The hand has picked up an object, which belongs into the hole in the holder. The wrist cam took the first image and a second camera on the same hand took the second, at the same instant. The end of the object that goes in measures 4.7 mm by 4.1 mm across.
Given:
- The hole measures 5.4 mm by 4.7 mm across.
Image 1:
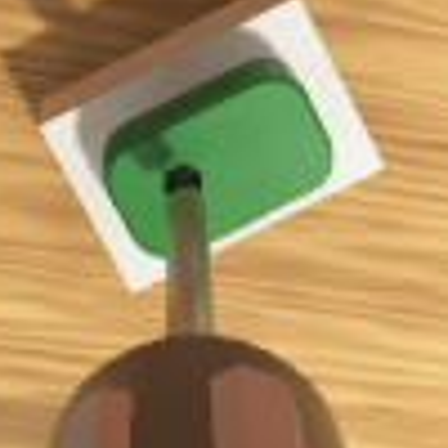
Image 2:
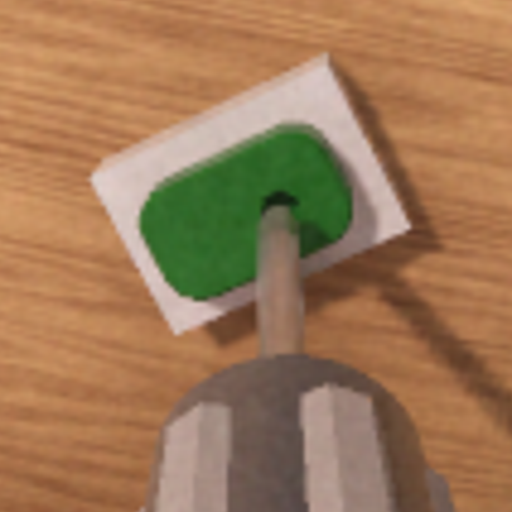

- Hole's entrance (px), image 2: (280, 208)
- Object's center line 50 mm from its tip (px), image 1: (193, 400)
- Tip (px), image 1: (185, 203)
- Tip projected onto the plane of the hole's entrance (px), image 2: (280, 208)
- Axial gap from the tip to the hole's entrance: 6.3 mm
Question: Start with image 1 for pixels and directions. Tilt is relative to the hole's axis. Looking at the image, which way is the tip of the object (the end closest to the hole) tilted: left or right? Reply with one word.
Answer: right
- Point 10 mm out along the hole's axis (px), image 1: (188, 215)
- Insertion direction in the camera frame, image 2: [0.05, -0.08, 1.00]
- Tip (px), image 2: (278, 221)
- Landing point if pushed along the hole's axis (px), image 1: (181, 183)
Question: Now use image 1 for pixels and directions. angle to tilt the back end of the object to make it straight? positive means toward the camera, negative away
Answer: -4°
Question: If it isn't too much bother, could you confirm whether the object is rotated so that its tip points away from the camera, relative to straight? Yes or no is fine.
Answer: Yes
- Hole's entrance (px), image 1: (182, 183)
